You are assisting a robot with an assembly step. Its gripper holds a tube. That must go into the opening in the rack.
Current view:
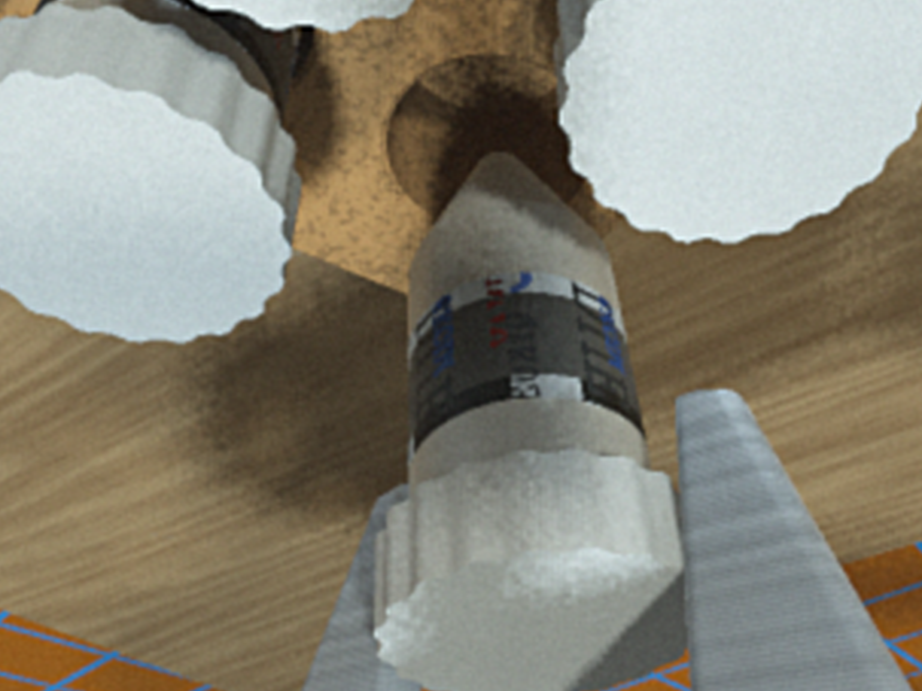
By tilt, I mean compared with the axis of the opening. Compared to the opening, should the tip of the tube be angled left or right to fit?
Right.

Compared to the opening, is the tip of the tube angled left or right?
Left.

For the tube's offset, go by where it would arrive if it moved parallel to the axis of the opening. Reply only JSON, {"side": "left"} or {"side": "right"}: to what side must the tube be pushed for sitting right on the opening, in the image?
{"side": "left"}

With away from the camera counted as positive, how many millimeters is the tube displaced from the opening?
1.6 mm

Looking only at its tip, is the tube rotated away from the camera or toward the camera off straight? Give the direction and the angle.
Away from the camera, 2°
